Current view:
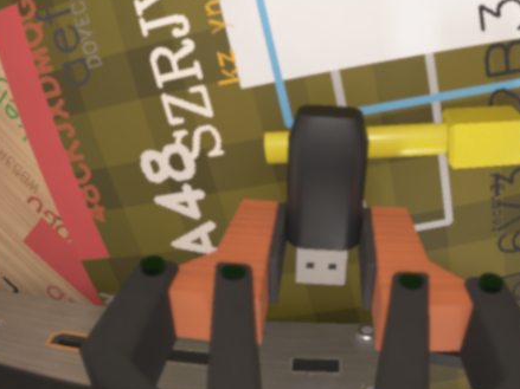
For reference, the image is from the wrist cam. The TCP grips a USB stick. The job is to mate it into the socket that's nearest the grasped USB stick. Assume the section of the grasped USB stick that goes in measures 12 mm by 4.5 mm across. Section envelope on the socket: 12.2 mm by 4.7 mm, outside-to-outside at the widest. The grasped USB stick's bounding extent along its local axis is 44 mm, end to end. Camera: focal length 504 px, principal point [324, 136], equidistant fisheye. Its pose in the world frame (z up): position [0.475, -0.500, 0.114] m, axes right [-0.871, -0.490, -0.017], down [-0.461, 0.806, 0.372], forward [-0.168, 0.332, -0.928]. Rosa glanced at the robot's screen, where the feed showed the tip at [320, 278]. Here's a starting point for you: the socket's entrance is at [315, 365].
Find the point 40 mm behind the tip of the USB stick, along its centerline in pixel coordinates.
[329, 127]
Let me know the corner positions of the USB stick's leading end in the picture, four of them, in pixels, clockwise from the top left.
[296, 272], [344, 274], [344, 285], [295, 283]
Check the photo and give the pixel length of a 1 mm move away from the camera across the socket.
2.7
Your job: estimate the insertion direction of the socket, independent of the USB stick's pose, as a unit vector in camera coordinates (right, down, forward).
[-0.02, 0.93, 0.37]
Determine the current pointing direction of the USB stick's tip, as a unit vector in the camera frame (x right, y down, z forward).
[-0.05, 0.93, 0.37]
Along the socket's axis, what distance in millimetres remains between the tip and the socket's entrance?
23.7 mm
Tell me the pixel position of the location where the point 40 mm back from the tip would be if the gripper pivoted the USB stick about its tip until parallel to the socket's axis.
[322, 127]
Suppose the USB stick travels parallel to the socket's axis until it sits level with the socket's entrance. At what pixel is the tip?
[319, 345]
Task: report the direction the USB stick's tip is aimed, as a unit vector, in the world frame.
[-0.45, 0.90, 0.00]
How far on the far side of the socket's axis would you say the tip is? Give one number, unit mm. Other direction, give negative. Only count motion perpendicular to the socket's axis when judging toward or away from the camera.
7.6
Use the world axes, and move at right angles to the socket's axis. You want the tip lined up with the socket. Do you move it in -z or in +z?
+z
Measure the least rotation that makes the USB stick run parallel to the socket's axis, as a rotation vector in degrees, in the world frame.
[0, 0, 2]
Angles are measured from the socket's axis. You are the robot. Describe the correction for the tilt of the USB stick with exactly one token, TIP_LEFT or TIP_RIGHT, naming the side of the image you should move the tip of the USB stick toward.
TIP_RIGHT
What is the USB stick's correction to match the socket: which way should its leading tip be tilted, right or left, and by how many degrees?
Right, 2 degrees
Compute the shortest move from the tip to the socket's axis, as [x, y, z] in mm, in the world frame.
[0.6, 0.3, 7.6]
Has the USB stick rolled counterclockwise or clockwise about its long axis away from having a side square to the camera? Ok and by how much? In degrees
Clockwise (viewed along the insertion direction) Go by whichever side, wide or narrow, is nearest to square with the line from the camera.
Counterclockwise, 1 degree
